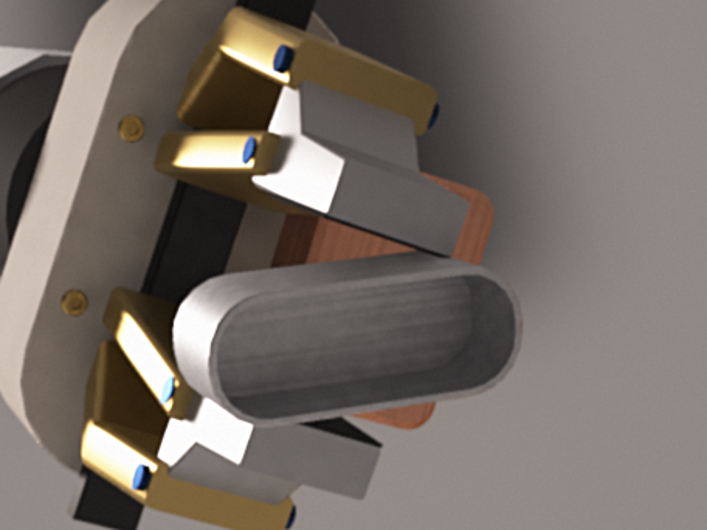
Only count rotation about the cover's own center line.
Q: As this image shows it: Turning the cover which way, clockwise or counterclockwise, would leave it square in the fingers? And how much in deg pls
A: clockwise, 24 degrees
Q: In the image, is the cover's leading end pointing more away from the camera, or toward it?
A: toward
